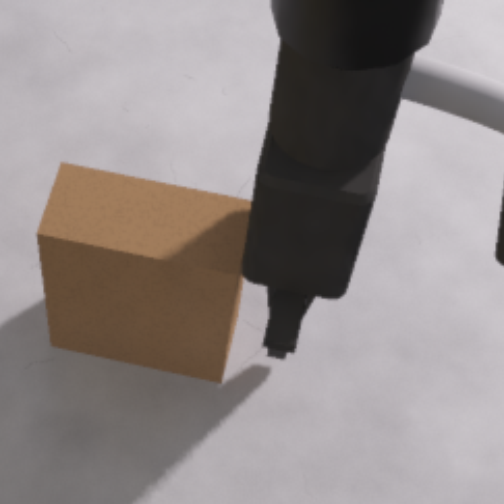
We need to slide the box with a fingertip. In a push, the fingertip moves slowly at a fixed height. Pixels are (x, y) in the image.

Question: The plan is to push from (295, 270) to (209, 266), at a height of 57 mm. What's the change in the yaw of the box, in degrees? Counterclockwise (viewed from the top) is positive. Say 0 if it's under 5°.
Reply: 0
